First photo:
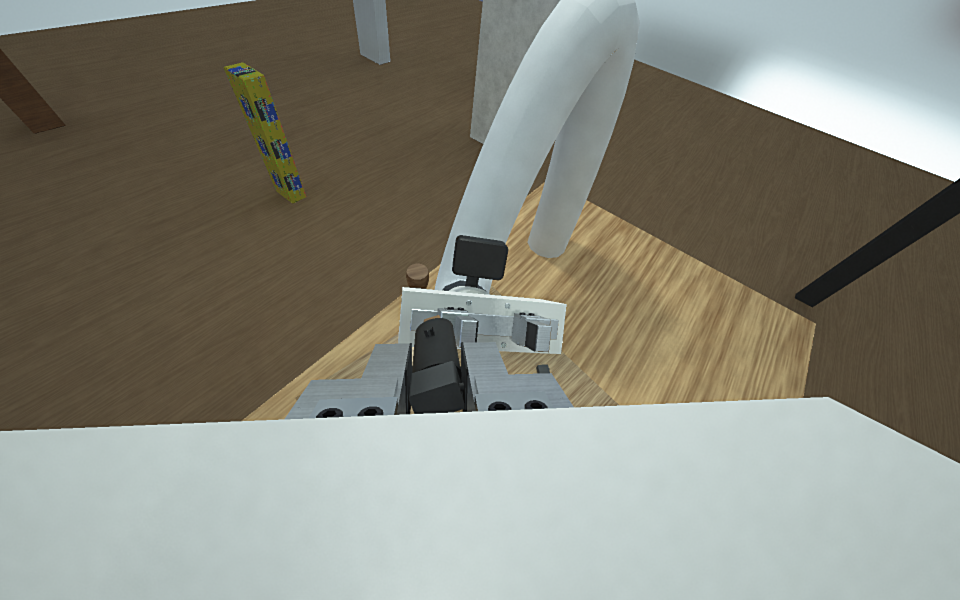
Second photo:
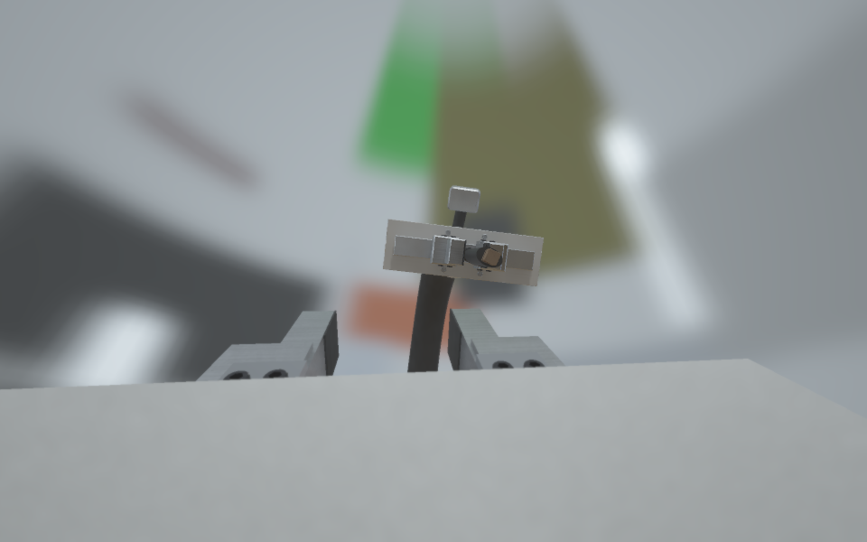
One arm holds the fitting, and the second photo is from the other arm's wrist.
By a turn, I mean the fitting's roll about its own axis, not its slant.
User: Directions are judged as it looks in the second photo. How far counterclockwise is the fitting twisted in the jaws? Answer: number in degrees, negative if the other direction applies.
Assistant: -17
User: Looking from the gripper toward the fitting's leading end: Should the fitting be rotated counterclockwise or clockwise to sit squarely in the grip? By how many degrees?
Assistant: 17 deg clockwise
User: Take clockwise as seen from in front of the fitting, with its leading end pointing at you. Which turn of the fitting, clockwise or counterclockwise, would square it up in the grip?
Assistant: Counterclockwise
